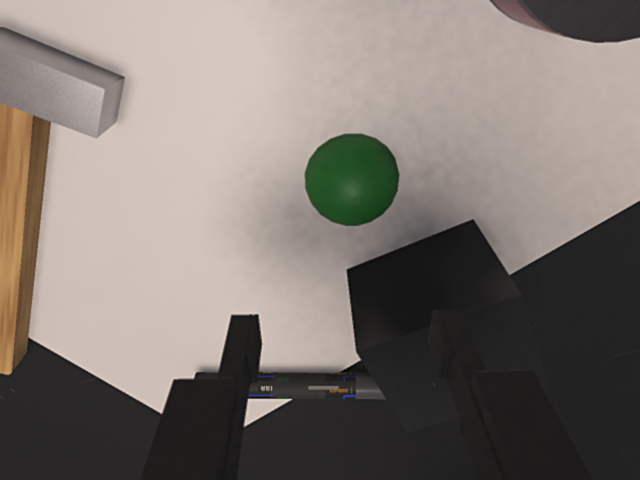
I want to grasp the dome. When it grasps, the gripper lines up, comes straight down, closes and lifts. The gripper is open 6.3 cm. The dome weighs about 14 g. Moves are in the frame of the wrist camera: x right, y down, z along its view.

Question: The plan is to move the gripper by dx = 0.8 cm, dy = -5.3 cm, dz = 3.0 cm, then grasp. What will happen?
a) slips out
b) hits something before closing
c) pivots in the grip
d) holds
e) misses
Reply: a

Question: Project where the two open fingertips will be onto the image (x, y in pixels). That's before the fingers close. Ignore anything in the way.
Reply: (287, 196) and (429, 193)
